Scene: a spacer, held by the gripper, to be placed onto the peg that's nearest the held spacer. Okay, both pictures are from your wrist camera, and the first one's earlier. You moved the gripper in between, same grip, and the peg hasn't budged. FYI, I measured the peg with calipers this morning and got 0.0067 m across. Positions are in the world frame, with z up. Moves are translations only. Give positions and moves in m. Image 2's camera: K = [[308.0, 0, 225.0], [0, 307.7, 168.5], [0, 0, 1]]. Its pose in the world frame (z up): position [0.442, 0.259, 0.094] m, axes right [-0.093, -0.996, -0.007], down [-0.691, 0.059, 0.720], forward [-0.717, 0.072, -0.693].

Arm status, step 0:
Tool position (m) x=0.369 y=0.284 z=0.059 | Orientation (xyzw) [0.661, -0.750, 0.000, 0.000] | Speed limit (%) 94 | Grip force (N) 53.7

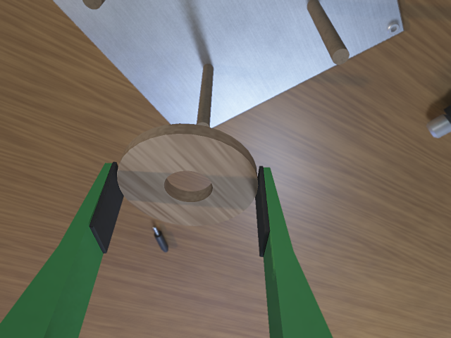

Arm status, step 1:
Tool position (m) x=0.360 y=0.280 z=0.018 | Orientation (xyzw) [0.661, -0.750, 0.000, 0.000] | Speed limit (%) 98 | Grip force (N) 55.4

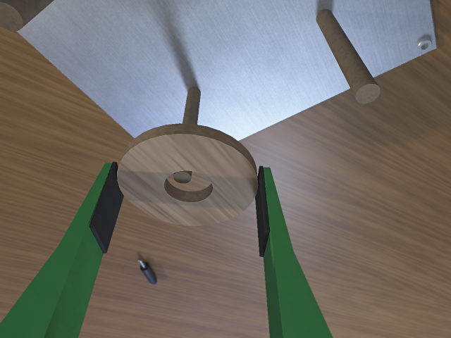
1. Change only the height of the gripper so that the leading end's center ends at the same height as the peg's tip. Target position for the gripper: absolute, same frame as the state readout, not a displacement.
x=0.360 y=0.280 z=0.018

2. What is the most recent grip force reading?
55.4 N

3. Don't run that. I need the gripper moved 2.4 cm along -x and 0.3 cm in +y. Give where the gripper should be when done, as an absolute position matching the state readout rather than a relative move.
x=0.336 y=0.283 z=0.018
